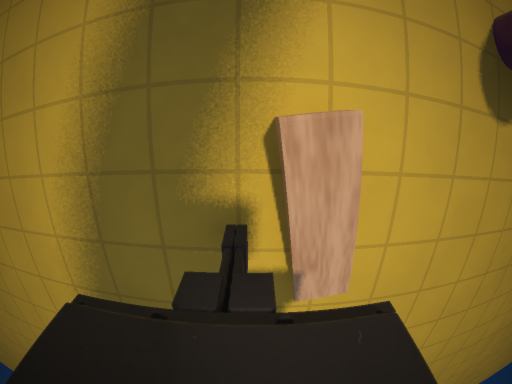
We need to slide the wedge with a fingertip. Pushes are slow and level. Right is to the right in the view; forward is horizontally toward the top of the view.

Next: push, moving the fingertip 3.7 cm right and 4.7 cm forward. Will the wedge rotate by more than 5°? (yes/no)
yes

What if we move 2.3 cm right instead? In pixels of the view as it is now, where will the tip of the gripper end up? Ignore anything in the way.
(282, 242)

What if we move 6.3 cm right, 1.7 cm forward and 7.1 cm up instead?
(439, 300)

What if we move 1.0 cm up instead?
(236, 253)

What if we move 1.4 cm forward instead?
(236, 217)
